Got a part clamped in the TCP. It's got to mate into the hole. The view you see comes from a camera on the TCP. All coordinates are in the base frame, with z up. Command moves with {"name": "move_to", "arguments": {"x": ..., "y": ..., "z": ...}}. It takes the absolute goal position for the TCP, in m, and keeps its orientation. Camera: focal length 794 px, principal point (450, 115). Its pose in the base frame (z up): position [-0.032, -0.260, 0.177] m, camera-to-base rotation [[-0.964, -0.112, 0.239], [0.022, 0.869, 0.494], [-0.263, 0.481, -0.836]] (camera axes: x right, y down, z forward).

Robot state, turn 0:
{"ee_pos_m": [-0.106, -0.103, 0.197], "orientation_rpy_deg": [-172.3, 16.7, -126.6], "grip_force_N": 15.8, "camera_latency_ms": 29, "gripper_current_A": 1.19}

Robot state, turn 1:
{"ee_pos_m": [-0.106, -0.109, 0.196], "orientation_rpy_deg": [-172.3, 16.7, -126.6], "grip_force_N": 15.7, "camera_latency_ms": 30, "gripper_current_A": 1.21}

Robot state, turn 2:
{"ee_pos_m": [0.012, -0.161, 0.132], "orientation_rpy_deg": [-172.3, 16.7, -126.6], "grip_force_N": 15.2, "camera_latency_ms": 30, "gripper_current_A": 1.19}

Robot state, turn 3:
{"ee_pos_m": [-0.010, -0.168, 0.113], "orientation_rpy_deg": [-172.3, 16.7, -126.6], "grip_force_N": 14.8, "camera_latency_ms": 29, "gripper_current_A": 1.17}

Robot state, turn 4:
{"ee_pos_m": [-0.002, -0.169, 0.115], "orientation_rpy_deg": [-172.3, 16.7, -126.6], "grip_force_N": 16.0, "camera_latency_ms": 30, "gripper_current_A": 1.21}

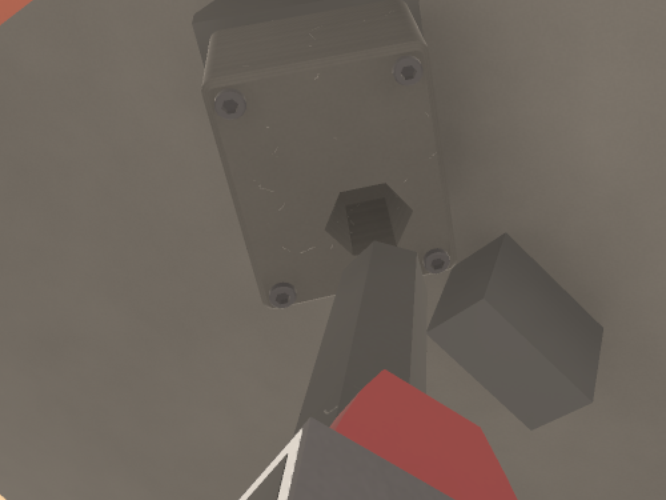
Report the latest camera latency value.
30 ms

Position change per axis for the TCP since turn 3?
[0.008, -0.001, 0.002]

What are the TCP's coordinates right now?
[-0.002, -0.169, 0.115]

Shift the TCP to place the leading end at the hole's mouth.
{"name": "move_to", "arguments": {"x": 0.009, "y": -0.170, "z": 0.096}}

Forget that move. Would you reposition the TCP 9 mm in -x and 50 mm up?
{"name": "move_to", "arguments": {"x": -0.011, "y": -0.169, "z": 0.165}}
